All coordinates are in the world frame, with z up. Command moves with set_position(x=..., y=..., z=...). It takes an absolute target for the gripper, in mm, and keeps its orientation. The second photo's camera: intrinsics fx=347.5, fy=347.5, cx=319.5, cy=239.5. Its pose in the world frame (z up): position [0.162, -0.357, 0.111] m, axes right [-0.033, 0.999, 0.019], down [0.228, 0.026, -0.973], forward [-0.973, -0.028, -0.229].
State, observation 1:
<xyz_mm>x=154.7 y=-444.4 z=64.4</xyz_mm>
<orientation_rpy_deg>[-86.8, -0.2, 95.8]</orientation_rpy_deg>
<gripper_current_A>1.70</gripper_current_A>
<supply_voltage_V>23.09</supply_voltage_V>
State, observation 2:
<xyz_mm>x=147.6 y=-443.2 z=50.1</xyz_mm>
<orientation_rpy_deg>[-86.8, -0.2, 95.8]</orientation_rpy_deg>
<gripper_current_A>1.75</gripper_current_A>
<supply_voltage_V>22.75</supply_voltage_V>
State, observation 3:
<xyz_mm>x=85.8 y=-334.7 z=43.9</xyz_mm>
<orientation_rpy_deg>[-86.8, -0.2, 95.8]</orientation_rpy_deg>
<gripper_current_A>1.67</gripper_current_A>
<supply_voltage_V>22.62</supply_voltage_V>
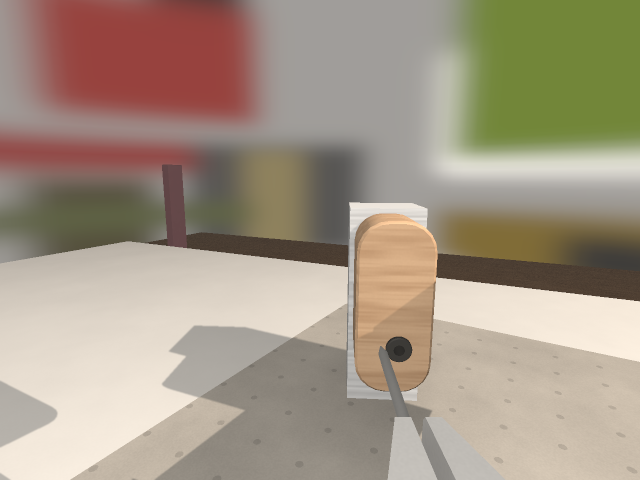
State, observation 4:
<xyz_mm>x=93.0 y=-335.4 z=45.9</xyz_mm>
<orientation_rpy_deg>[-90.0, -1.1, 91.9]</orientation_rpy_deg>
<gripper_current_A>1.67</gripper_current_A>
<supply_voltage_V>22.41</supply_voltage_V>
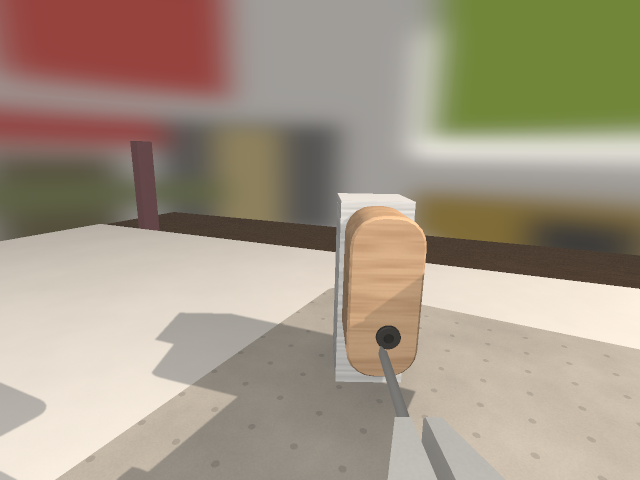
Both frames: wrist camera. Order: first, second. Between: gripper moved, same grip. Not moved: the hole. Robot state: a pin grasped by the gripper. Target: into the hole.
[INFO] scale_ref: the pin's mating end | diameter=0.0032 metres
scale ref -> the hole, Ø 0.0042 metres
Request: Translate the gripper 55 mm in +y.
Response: set_position(x=93.0, y=-280.4, z=45.9)
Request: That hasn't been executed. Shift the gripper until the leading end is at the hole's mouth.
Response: set_position(x=81.8, y=-330.5, z=42.9)
